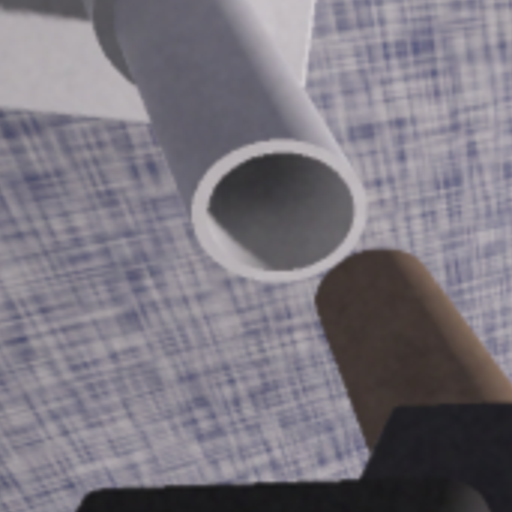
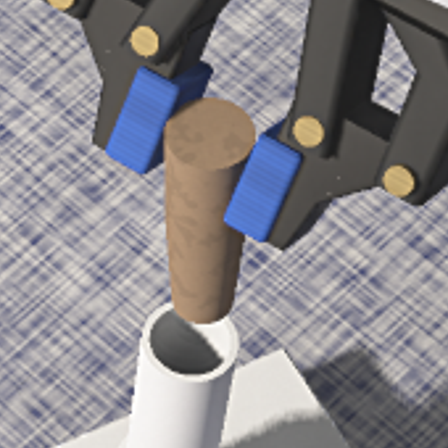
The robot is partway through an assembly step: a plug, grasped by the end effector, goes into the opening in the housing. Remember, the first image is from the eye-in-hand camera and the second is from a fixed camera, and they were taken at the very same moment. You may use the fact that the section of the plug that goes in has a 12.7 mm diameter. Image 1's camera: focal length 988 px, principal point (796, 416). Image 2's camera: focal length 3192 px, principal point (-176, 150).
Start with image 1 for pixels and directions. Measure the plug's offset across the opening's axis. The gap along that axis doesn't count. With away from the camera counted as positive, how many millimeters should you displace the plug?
2.6 mm
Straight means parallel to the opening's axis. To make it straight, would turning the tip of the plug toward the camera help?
No
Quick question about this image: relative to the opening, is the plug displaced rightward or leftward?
It's displaced rightward.
